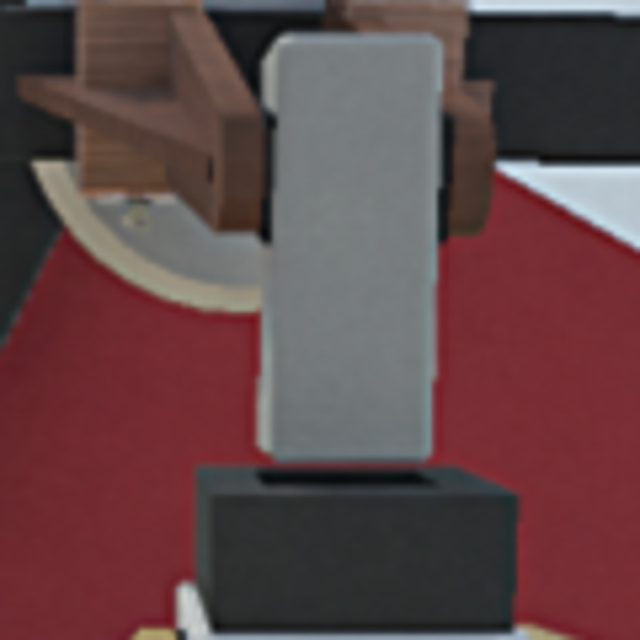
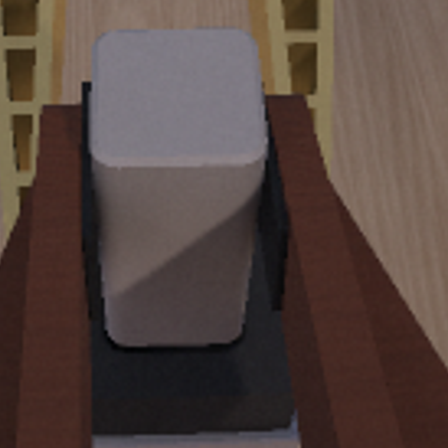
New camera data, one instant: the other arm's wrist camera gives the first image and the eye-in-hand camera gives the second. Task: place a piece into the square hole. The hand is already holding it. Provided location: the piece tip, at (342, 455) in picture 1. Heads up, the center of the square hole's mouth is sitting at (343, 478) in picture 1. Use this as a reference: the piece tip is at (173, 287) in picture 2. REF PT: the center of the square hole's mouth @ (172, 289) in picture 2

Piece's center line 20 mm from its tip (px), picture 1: (346, 262)
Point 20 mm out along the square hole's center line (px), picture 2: (173, 209)
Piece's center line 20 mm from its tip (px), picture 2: (174, 206)
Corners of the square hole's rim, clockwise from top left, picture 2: (104, 233), (235, 230), (244, 347), (105, 351)
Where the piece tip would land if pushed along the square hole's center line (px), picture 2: (172, 295)
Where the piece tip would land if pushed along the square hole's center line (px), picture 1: (341, 477)

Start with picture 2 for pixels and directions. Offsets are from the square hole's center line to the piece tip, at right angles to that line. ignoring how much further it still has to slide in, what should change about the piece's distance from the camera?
make it farther

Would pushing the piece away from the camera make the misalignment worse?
No

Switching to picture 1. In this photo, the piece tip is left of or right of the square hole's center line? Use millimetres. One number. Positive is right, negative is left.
-0.2
